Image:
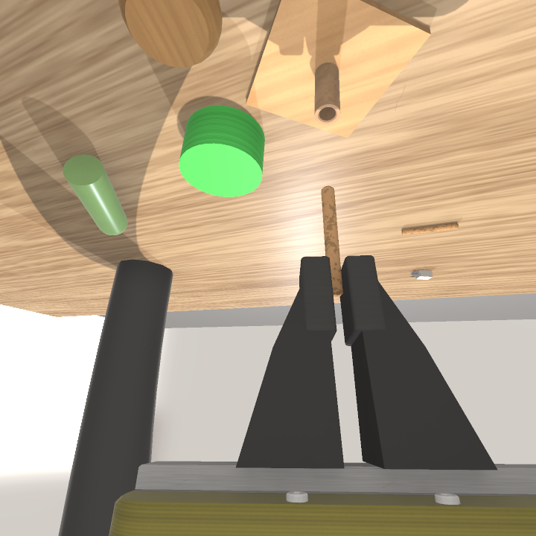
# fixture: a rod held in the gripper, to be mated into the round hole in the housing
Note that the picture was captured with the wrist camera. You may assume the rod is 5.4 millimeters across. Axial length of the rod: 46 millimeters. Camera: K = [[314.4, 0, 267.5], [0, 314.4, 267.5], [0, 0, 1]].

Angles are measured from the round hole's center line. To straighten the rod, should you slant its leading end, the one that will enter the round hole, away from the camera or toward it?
away
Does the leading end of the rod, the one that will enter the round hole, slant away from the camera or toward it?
toward
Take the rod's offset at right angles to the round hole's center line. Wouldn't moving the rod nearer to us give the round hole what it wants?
Yes
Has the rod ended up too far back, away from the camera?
Yes
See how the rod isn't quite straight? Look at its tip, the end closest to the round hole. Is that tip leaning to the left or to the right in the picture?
Left
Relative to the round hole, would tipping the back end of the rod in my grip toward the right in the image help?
No
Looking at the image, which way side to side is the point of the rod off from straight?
Left
